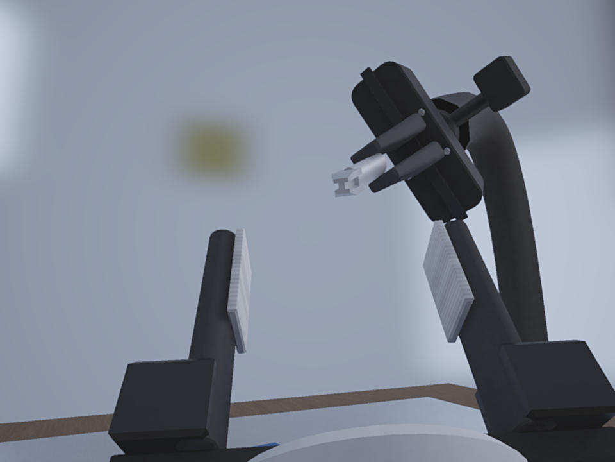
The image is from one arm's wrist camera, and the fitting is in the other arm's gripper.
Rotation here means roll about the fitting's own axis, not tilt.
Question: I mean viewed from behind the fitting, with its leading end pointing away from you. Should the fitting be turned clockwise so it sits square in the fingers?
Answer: Yes

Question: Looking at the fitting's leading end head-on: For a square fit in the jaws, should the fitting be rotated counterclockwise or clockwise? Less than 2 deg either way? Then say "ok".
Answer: Counterclockwise
